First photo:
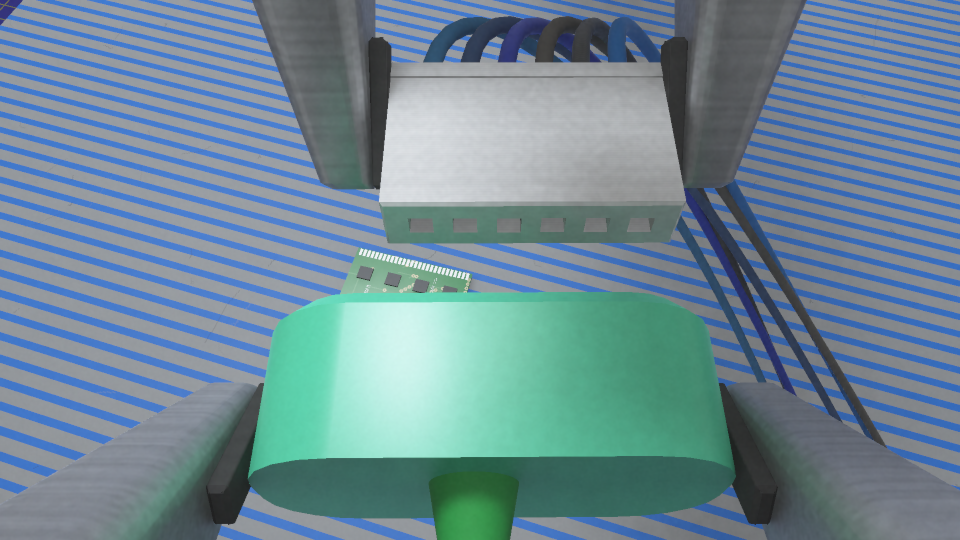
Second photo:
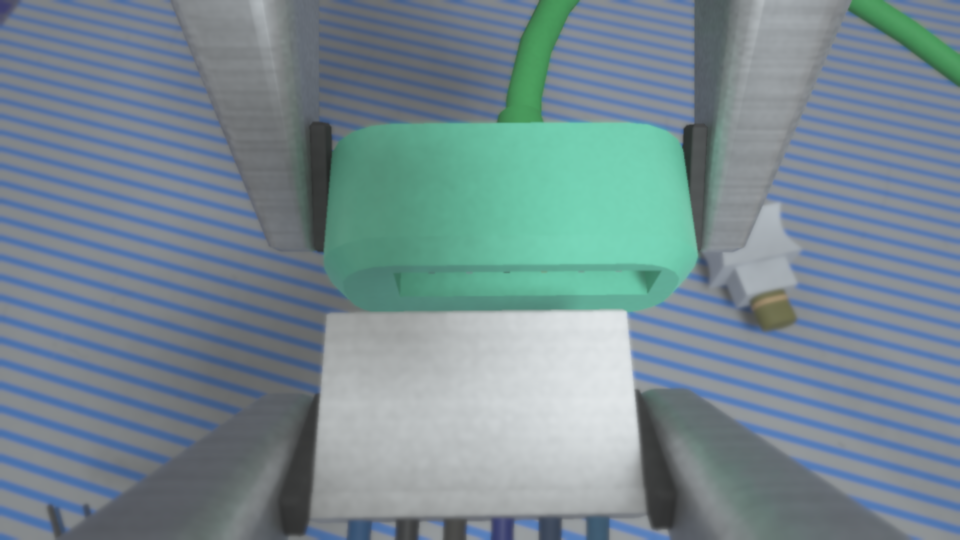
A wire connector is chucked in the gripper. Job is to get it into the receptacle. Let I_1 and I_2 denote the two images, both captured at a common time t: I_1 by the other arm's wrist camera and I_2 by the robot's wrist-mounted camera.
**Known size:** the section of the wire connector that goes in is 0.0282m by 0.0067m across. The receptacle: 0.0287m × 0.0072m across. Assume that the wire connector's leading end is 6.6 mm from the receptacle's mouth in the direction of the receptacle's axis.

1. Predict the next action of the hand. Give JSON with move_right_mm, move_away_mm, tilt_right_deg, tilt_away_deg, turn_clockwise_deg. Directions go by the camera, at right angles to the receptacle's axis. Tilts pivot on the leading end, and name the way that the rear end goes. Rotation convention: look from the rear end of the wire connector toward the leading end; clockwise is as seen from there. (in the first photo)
{"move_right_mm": -5.6, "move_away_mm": 6.7, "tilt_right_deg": 0, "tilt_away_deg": 0, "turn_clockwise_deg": 0}
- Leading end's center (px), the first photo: (531, 225)
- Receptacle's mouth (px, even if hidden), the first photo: (474, 320)
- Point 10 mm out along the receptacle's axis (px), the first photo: (475, 236)
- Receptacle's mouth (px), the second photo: (526, 284)
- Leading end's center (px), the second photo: (477, 321)
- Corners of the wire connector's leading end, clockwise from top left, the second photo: (327, 311), (626, 308), (613, 330), (339, 333)
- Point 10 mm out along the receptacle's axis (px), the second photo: (529, 371)
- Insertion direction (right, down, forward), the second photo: [-0.02, -0.92, 0.39]
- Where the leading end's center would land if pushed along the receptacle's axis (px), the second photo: (476, 259)
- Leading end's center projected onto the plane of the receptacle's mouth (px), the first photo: (533, 285)

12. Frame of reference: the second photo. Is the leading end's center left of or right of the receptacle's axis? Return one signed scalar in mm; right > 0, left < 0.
-5

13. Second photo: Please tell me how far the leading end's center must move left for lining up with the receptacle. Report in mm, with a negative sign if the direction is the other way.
-5
